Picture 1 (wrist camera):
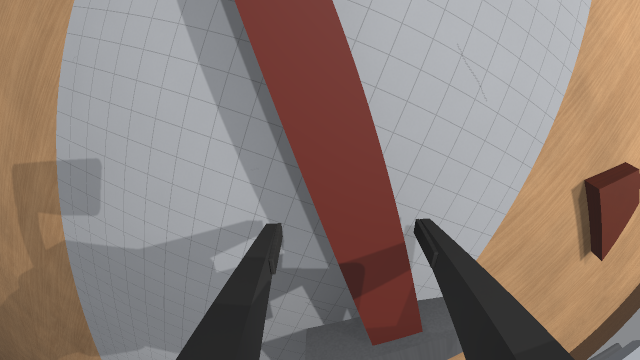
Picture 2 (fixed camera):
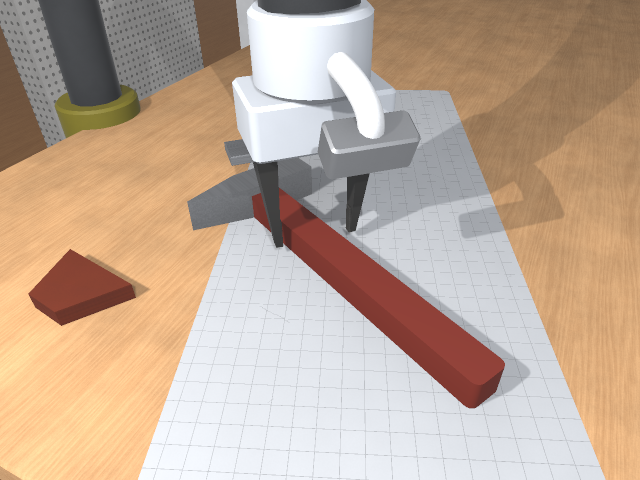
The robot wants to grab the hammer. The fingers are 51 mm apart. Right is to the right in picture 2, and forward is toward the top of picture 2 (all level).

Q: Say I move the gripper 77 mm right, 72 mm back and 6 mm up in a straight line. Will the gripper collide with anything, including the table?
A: Yes
